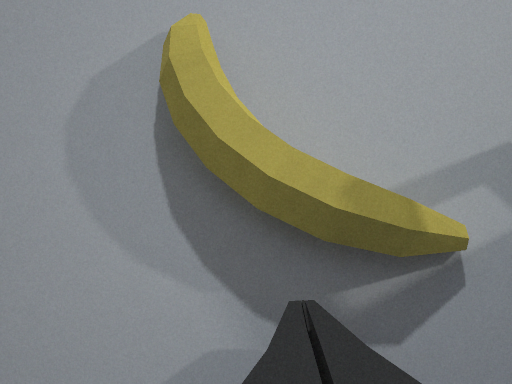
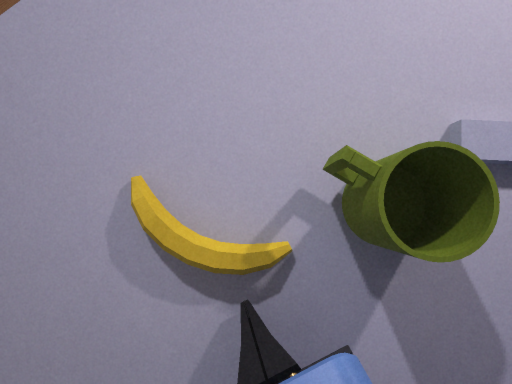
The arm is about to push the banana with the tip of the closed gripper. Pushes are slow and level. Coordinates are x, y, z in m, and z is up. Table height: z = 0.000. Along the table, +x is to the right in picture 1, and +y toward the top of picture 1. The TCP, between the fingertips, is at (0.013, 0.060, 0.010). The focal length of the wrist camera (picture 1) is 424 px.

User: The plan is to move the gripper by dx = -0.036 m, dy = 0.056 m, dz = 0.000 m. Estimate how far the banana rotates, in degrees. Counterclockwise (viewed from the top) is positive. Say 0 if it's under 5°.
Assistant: 0

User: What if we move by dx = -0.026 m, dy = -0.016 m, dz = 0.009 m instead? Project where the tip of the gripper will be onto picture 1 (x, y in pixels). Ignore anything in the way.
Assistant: (206, 364)
